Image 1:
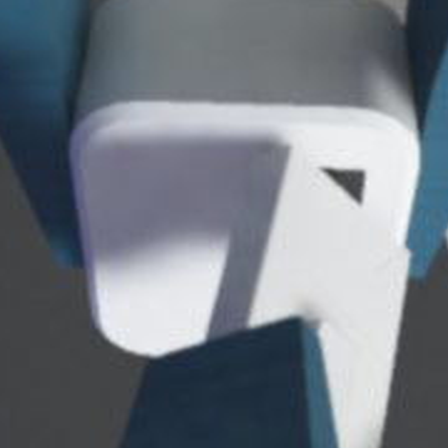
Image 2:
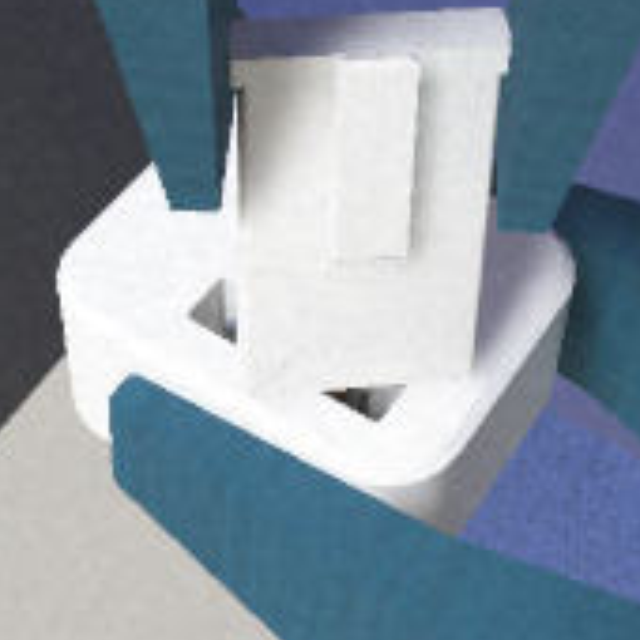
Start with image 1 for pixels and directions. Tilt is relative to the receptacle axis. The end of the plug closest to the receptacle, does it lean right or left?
It leans right.
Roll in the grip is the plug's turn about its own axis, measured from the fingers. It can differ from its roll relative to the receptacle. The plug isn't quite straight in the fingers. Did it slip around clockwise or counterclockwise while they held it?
It slipped around counterclockwise, 12 degrees.
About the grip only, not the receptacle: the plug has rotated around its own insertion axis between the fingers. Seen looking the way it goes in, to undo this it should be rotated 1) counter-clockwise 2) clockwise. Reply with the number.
2
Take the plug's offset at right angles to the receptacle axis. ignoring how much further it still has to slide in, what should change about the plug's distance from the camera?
make it farther
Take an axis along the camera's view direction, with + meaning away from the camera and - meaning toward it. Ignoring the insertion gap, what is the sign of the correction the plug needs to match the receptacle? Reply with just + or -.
+
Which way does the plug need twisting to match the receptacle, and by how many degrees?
Clockwise, 41°
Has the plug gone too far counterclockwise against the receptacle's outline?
Yes
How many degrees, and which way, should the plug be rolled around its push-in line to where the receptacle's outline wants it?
41° clockwise.
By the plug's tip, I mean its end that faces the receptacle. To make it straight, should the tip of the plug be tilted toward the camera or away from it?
The tip should be tilted 6° away from the camera.
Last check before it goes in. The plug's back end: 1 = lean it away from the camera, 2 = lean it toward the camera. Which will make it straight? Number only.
2
